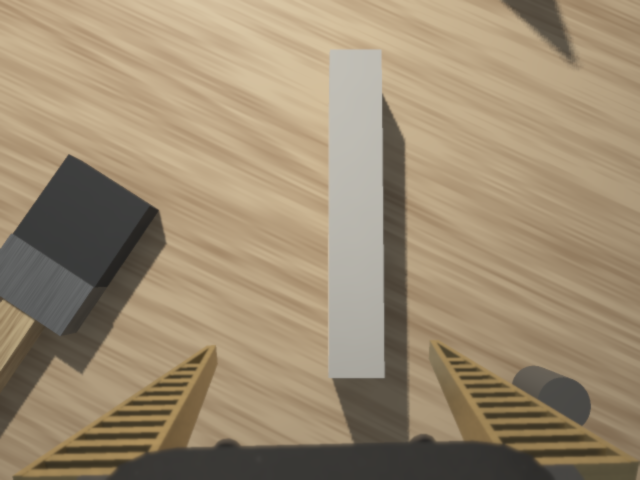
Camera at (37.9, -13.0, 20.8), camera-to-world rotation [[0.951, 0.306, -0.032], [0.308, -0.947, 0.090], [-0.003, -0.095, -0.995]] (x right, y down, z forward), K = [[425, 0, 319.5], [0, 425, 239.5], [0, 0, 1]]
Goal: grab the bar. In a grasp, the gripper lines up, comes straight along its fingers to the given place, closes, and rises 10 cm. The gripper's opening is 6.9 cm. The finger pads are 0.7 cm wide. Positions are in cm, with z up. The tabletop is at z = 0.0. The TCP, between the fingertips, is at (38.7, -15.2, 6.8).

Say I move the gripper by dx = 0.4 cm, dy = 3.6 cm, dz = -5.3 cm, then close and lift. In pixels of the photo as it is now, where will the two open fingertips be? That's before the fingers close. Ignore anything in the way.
(280, 261) and (431, 258)

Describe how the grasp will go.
It's held firmly, and lifts cleanly.

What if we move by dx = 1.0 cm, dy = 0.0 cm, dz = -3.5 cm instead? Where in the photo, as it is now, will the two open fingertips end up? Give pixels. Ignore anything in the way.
(261, 347) and (430, 343)

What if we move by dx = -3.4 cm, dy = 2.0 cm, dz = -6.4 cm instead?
(196, 268) and (339, 264)

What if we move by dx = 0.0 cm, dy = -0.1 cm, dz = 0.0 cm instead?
(215, 357) and (428, 352)
